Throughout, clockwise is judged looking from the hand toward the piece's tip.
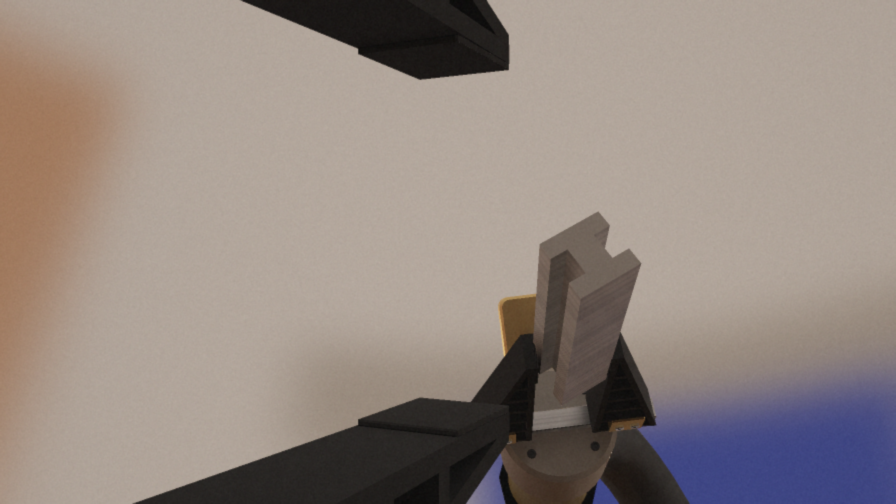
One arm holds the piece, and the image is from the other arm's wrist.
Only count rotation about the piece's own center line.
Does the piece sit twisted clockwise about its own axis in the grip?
yes
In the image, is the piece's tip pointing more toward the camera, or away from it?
toward
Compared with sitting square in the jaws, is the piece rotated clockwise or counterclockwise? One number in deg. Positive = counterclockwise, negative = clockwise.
-25
